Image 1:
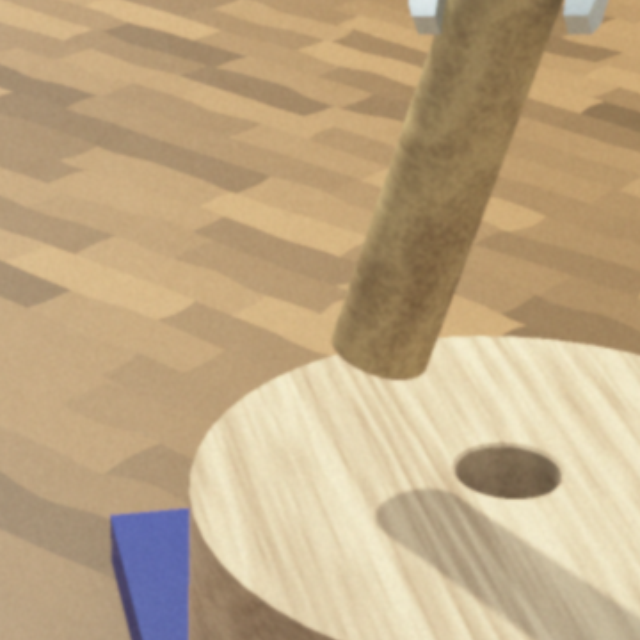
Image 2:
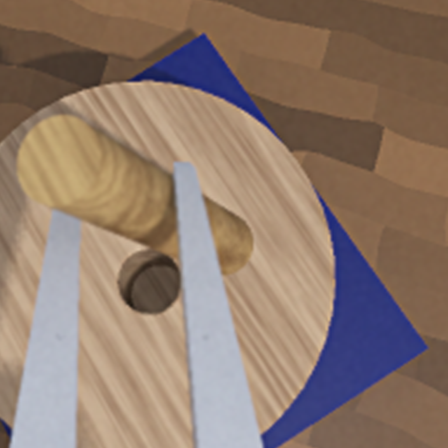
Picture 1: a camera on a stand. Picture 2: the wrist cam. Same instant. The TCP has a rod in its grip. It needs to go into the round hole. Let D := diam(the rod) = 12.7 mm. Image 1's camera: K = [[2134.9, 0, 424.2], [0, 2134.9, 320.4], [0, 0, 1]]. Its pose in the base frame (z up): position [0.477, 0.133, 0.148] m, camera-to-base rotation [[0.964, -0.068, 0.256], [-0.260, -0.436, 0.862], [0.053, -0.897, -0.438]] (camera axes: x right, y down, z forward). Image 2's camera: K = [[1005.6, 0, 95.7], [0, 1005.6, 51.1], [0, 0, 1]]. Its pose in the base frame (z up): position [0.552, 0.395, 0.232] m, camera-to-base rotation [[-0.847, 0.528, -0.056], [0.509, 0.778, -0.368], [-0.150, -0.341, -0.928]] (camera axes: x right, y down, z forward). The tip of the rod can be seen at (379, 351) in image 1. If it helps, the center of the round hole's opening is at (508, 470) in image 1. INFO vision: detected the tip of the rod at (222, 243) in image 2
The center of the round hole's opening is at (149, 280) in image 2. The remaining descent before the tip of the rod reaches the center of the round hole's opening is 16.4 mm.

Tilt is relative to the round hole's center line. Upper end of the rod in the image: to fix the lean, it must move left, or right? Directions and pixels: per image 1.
left
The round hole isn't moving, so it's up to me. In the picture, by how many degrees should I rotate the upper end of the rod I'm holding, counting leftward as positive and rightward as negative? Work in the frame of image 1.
15°
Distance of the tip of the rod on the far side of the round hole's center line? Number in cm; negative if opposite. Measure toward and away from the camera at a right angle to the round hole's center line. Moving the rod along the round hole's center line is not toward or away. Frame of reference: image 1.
-0.09
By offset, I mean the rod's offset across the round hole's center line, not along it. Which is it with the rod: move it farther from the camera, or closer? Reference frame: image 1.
Move it farther from the camera, 0.9 mm.
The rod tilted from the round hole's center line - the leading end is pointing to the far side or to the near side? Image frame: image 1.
far side
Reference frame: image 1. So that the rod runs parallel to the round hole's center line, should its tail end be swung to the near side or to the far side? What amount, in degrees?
3° to the far side
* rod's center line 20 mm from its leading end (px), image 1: (427, 215)
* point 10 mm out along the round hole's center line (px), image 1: (514, 401)
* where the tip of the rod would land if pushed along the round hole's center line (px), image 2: (225, 255)
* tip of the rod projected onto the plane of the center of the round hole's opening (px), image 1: (373, 464)
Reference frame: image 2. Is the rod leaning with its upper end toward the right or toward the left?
Its upper end is leaning toward the left.
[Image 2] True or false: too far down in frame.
False
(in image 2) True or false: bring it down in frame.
True
